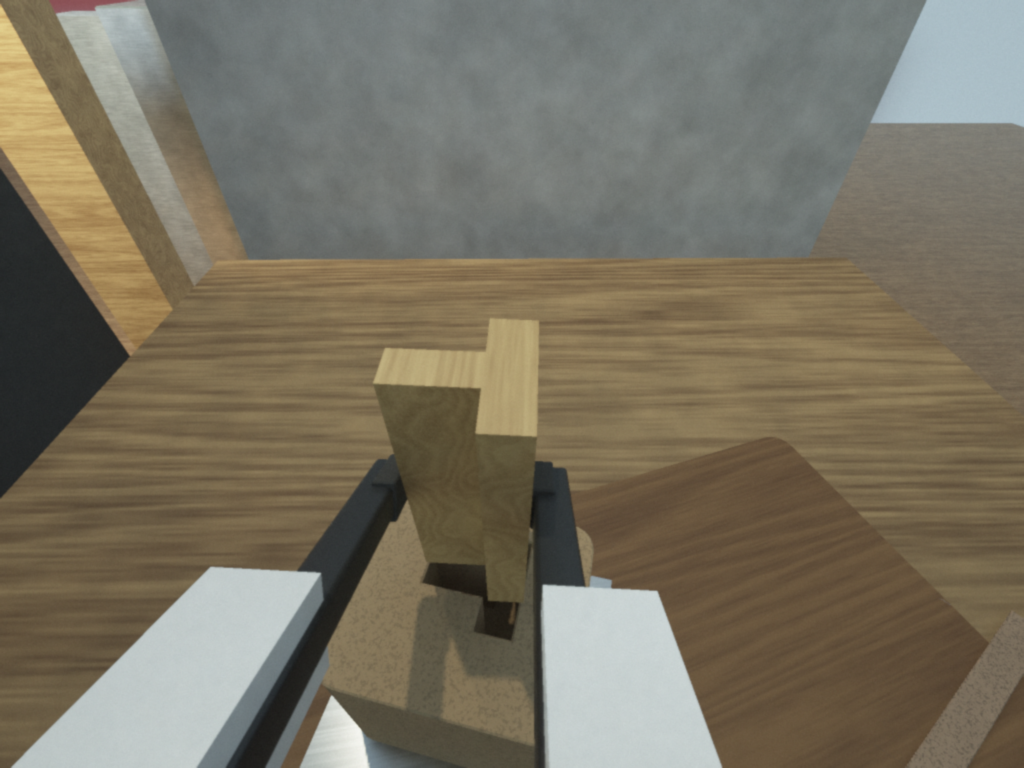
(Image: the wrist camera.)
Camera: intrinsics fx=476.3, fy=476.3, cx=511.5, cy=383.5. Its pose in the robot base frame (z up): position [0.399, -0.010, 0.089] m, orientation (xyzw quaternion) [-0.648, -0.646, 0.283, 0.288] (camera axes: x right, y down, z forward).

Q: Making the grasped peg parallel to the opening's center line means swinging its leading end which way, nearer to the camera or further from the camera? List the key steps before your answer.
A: If it were straight, the grasped peg would be seen about 29° from end-on
It's seen about 24° from end-on
Its tail end leans 29 - 24 = 5° nearer to the camera, so its leading end points further from the camera
So: Nearer
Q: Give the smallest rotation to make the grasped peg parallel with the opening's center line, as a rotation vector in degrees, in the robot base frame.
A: [0, -5, 0]
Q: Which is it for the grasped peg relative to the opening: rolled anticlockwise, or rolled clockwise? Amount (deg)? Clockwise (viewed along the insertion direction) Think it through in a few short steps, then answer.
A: Across its leading end, its midline runs from [428, 547] to [525, 552]
Matched to the opening, that would run from [431, 539] to [524, 560]
So it's rolled about 10° anticlockwise
So: 10 degrees anticlockwise
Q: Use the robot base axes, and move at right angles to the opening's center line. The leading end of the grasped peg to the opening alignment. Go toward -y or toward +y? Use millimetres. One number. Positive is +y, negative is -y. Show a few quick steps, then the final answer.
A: Move to the right ≈ -2.0 mm, along [-0.14, 0.99, 0.00]
Move further from the camera ≈ -5.0 mm, along [-0.99, -0.14, 0.00]
y: -2.0 × 0.99 + -5.0 × -0.14 = -1.3 mm
So: -1.3
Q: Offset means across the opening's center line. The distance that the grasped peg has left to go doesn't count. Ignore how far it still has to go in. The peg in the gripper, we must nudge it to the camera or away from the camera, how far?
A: To the camera, 5.0 mm.
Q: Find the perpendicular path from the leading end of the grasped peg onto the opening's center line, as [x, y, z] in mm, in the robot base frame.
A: [5.3, -1.2, 0.0]
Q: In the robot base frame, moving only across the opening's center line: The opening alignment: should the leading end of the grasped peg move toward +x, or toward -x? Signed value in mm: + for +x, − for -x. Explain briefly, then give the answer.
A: Move to the right ≈ -2.0 mm, along [-0.14, 0.99, 0.00]
Move further from the camera ≈ -5.0 mm, along [-0.99, -0.14, 0.00]
x: -2.0 × -0.14 + -5.0 × -0.99 = 5.2 mm
So: +5.2
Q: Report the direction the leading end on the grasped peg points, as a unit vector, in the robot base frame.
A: [-0.08, -0.01, -1.00]
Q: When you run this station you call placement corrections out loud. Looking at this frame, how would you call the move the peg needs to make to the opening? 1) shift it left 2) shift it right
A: 1
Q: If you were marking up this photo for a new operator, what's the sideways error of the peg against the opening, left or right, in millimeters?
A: Right, 2.0 mm
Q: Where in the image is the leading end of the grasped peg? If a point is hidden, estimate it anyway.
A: [476, 549]
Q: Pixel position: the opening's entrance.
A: [474, 576]
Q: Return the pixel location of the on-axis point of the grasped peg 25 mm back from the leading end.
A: [473, 517]
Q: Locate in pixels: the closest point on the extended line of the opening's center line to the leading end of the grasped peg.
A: [472, 562]
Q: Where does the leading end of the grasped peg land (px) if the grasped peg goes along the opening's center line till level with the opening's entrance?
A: [478, 563]
